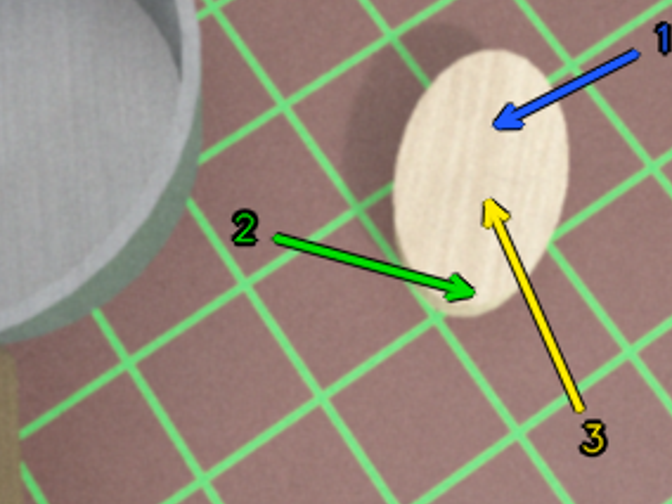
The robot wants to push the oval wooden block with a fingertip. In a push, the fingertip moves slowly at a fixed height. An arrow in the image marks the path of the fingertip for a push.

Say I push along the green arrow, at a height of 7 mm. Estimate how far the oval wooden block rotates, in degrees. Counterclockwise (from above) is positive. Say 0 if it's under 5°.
51
